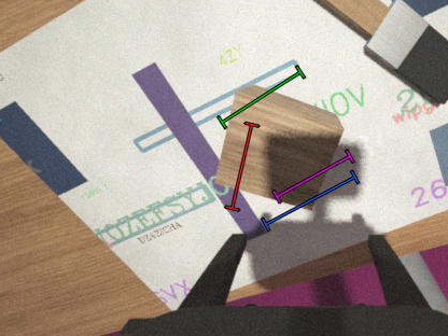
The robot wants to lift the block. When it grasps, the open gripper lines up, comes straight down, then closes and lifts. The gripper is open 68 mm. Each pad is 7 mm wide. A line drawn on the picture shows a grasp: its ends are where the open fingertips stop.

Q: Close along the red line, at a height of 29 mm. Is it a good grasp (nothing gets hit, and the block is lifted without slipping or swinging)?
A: No
